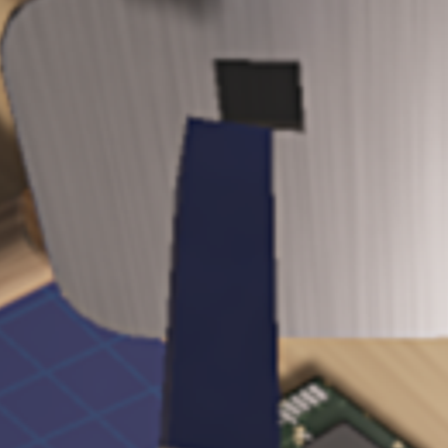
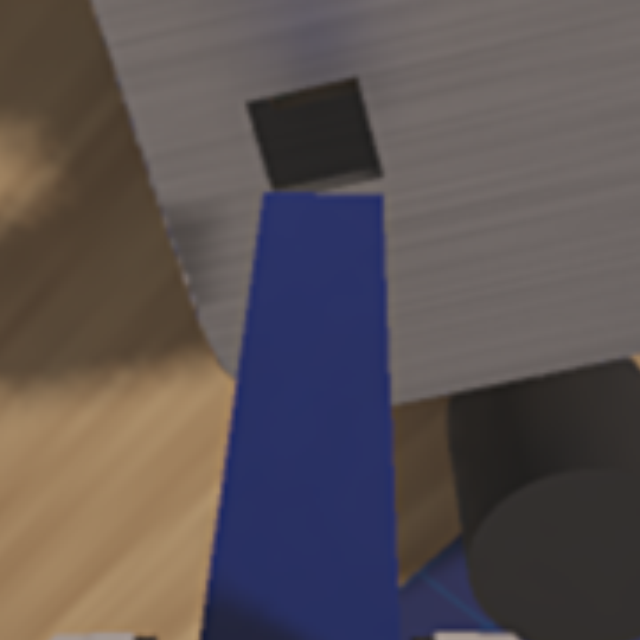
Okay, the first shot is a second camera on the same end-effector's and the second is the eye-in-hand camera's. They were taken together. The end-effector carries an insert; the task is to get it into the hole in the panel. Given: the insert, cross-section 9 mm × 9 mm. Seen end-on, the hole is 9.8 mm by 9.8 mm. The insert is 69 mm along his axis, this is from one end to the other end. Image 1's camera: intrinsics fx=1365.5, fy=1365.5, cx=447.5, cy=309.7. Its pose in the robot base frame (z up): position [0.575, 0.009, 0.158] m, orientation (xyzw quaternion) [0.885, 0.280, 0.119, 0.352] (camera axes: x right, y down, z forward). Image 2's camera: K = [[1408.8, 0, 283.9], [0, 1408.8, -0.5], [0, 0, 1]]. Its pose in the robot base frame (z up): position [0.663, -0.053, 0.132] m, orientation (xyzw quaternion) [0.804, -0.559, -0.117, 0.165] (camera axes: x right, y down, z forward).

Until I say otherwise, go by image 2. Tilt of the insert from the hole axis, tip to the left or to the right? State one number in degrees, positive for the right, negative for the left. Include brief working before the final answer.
Tip at (322, 243)
30 mm back along its center line: (309, 499)
If it were straight, that would be at (334, 536)
The difference has a component of 22.8 px to the left
At about 17.72 px/mm, that's 22.8 / 17.72 = 1.3 mm
Its tail end leans asin(1.3 / 30) = 2° that way, so its tip points to the right
Answer: 2

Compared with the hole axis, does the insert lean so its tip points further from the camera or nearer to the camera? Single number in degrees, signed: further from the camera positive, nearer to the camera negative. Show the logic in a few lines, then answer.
Tip at (322, 243)
30 mm back along its center line: (309, 499)
If it were straight, that would be at (334, 536)
The difference has a component of 36.7 px nearer to the camera
At about 13.68 px/mm, that's 36.7 / 13.68 = 2.7 mm
Its tail end leans asin(2.7 / 30) = 5° that way, so its tip points further from the camera
Answer: 5

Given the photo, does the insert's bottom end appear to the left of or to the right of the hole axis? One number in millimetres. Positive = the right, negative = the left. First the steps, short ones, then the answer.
Tip at (322, 243), hole at (313, 140)
Gap along the axis ≈ 10.9 mm
Pushed straight in, it lands at (319, 170)
Its miss has a component of 5.2 px to the right
Scale that way ≈ 12.05 px/mm
Offset = 5.2 / 12.05 = 0.4 mm
Answer: 0.4

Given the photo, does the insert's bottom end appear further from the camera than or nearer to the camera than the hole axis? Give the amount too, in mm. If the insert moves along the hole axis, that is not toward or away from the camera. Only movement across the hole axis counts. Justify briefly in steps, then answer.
Image 2: tip at (322, 243), hole at (313, 140)
Image 1: tip at (223, 154), hole at (259, 96)
Let g be the gap along the axis, d the offset away from image 2's camera, and s the offset to the right in image 2
s ≈ 0.4 mm
In image 2 it looks 7.8 mm out along the axis: 0.49 g + 0.87 d = 7.8
In image 1 it looks 6.6 mm out along the axis: 0.58 g - 0.01 d + 0.82 s = 6.6
Solving: g = 10.9 mm, d = 2.8 mm
Answer: further, 2.8 mm

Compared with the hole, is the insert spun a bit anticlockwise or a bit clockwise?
clockwise

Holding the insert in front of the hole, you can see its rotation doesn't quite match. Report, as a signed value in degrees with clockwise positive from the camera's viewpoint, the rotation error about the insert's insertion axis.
+15 degrees
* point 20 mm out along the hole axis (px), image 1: (242, 209)
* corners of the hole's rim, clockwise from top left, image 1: (211, 59), (300, 59), (305, 131), (220, 131)
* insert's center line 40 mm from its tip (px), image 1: (218, 429)
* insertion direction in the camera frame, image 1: [-0.01, -0.69, 0.72]
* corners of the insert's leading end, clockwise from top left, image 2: (270, 195), (375, 197), (373, 290), (270, 287)
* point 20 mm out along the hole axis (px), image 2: (318, 281)
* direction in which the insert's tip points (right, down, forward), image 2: [0.05, -0.31, 0.95]
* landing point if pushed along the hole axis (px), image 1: (233, 95)
